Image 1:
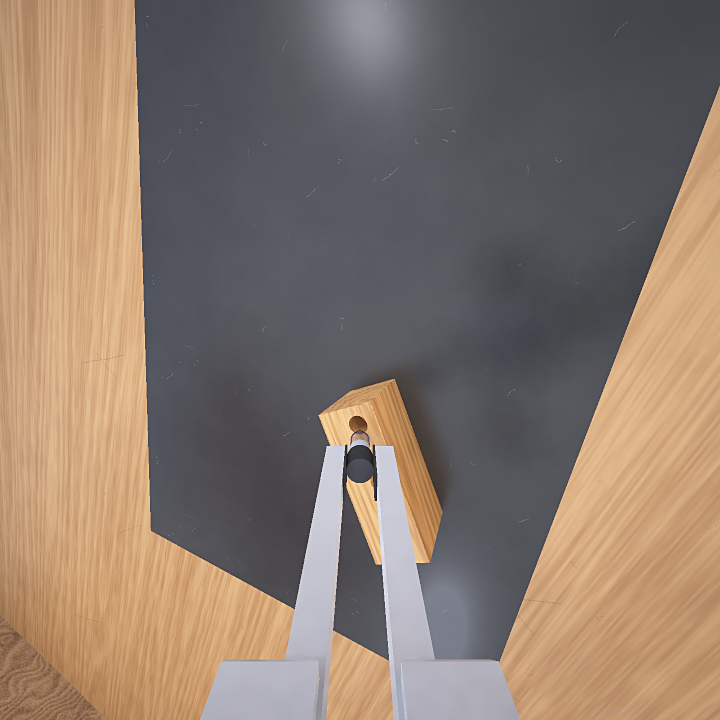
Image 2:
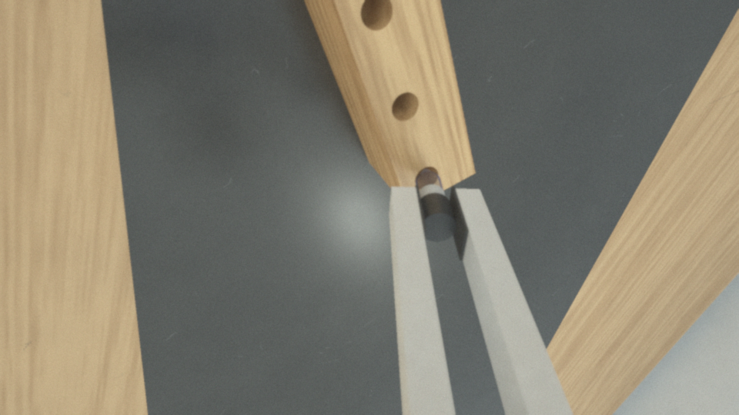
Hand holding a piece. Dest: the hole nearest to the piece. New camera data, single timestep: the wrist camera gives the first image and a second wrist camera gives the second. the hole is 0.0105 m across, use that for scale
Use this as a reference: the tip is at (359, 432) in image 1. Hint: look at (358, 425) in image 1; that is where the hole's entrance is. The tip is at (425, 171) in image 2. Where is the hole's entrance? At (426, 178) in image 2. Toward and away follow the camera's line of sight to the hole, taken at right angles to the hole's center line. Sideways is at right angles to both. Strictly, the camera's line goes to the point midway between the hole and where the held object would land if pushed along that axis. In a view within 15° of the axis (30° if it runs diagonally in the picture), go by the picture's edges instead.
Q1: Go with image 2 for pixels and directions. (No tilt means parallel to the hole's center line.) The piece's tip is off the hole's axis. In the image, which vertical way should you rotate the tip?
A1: Down
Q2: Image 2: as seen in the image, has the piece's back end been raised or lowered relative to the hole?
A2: it's been lowered.
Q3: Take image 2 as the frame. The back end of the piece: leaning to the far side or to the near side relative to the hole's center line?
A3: near side
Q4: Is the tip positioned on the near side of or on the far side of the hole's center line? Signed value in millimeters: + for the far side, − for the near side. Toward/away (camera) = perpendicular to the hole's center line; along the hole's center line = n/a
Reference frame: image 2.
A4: -3.5
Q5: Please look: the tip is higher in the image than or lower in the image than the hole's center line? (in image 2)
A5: higher
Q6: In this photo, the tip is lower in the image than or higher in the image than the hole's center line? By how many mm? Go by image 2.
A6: 1.6 mm higher
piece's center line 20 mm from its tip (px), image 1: (359, 450)
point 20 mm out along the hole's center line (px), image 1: (342, 441)
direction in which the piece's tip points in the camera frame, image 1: [0.00, -0.23, 0.97]
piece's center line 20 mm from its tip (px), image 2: (431, 198)
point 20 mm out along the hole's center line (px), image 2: (452, 204)
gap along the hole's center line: 0.5 mm
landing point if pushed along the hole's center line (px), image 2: (424, 170)
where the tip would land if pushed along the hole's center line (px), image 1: (360, 431)
